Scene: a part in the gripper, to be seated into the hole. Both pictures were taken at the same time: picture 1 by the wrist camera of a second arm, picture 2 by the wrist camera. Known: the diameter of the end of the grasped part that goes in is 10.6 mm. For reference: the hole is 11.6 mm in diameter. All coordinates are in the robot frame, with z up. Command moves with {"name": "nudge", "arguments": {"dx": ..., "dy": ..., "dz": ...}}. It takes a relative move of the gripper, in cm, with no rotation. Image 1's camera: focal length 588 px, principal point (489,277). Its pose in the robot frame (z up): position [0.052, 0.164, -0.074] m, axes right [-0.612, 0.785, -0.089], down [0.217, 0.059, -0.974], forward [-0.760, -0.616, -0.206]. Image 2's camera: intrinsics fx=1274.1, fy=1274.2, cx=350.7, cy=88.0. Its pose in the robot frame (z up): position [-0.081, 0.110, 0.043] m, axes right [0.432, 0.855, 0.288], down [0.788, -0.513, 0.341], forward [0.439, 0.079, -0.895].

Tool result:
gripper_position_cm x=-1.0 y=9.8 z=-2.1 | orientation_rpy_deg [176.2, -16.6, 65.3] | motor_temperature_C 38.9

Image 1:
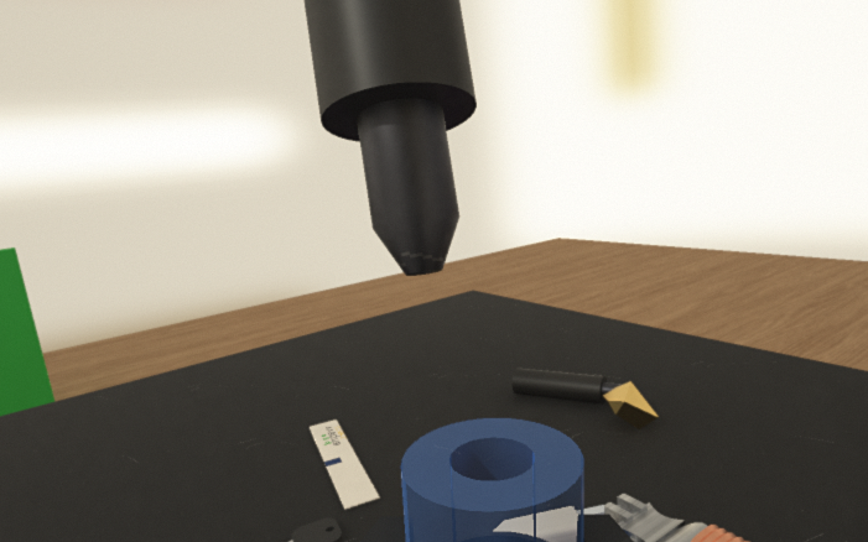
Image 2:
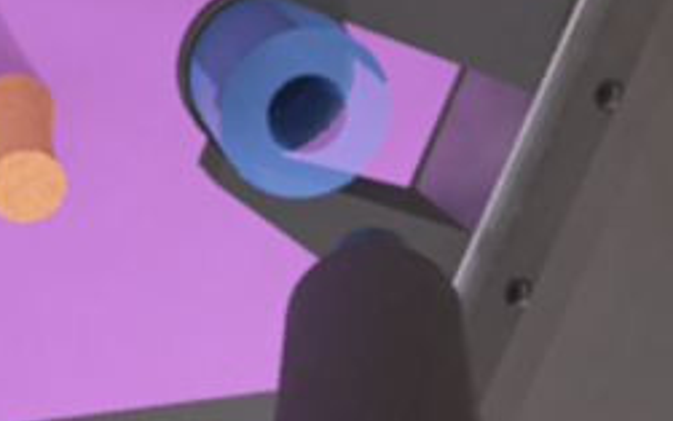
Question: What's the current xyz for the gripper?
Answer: x=-1.0 y=9.8 z=-2.1
